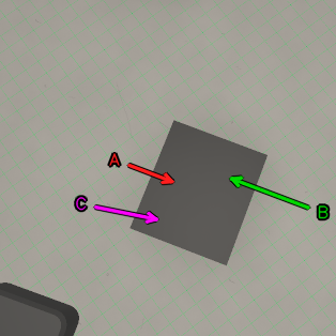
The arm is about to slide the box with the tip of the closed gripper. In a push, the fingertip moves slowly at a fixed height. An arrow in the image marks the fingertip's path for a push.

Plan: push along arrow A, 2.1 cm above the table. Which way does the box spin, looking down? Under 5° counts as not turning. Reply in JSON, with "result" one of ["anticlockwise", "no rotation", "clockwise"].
{"result": "no rotation"}
